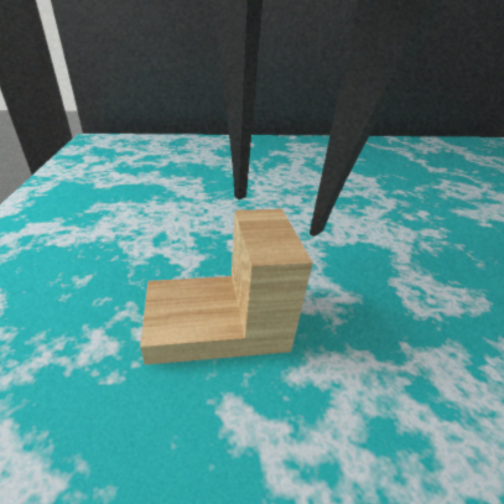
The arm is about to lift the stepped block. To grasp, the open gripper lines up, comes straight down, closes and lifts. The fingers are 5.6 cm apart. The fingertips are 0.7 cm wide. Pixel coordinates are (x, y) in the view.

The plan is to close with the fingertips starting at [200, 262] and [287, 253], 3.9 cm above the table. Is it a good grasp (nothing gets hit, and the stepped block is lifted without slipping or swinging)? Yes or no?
Yes
